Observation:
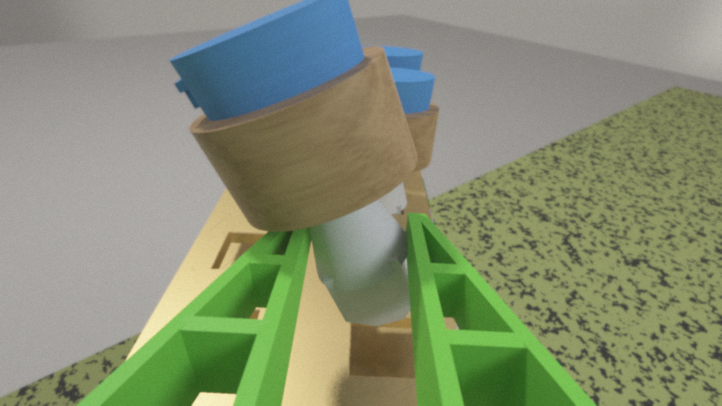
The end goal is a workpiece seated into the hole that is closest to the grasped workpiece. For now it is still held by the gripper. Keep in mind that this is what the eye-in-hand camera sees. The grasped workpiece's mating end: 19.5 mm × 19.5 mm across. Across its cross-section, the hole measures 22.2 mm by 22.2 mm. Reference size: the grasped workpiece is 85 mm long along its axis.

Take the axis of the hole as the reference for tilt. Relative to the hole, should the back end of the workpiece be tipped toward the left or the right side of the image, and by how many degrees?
Toward the right side, 22 degrees

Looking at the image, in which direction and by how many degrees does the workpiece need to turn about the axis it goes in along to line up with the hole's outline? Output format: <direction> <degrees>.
clockwise 3

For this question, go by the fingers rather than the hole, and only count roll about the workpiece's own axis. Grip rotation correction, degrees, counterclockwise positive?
-4°

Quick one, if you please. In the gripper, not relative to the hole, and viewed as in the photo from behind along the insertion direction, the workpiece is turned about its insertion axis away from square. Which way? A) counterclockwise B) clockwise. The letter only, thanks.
A

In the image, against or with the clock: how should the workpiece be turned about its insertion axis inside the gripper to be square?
with the clock

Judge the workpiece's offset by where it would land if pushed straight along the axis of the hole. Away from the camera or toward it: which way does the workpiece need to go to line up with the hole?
toward

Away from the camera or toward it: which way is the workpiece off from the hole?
away
